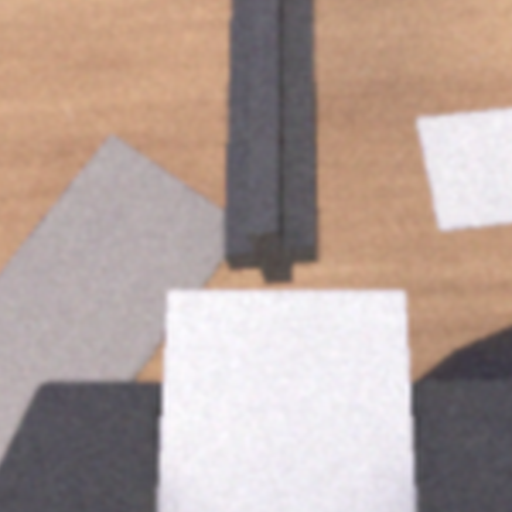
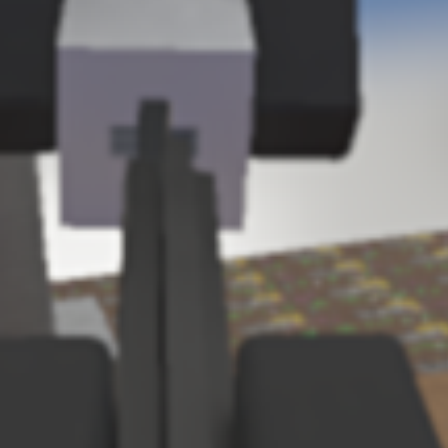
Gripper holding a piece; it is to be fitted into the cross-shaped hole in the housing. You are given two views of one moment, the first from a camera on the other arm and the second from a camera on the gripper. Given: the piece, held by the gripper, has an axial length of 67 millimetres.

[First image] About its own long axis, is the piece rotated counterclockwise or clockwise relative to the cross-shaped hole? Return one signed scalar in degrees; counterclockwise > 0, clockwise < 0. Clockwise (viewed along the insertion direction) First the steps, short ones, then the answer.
Across its tip, its midline runs from (226, 263) to (316, 254)
Matched to the cross-shaped hole, that would run from (225, 259) to (317, 259)
So it's rolled about 10° clockwise
Final answer: -10
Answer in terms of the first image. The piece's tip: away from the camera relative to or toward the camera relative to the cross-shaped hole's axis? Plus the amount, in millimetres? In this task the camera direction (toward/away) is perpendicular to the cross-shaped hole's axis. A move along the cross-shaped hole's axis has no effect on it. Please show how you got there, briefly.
The first image: tip at (271, 259), cross-shaped hole at (286, 351)
The second image: tip at (168, 178), cross-shaped hole at (153, 142)
Let g be the gap along the axis, d the offset away from the first image's camera, and s the offset to the right in the first image
s ≈ -1.6 mm
In the first image it looks 9.5 mm out along the axis: 0.87 g - 0.5 d = 9.5
In the second image it looks 3.8 mm out along the axis: 0.35 g + 0.94 d - 0.02 s = 3.8
Solving: g = 10.9 mm, d = 0.0 mm
Final answer: 0.0 mm
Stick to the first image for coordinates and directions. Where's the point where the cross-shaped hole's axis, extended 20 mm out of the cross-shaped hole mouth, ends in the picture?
(286, 188)
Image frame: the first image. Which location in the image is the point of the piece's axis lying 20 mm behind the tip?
(272, 107)
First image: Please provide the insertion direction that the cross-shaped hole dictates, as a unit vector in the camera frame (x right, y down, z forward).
[0.00, 0.87, -0.48]
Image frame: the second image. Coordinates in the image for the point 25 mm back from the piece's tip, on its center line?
(171, 277)
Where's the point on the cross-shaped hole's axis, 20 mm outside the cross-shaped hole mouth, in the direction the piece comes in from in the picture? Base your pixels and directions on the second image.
(154, 211)
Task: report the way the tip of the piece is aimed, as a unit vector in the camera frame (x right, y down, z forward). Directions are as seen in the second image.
[0.00, -0.45, 0.89]
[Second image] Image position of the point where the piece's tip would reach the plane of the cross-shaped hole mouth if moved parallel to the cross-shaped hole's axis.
(167, 142)
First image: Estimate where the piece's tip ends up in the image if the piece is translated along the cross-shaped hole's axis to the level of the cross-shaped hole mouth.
(270, 351)
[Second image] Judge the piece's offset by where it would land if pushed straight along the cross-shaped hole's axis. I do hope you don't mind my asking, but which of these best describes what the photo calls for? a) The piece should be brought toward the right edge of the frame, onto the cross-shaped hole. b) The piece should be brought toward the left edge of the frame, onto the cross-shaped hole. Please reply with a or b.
b
